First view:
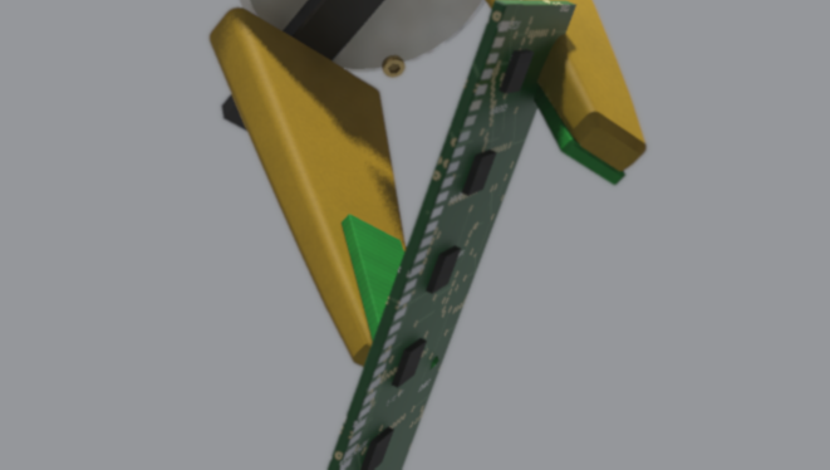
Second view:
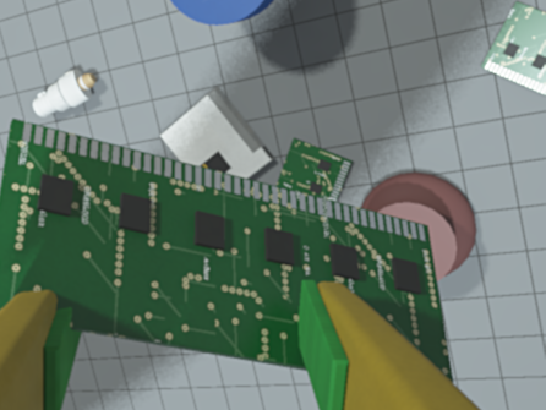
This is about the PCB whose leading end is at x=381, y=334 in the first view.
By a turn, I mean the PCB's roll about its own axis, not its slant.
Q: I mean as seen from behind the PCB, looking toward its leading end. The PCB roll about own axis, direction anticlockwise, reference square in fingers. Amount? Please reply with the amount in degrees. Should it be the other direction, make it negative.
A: -23
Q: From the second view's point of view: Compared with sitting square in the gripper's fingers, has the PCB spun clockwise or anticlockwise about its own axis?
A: clockwise
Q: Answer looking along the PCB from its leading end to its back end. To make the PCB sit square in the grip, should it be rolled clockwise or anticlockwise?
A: clockwise
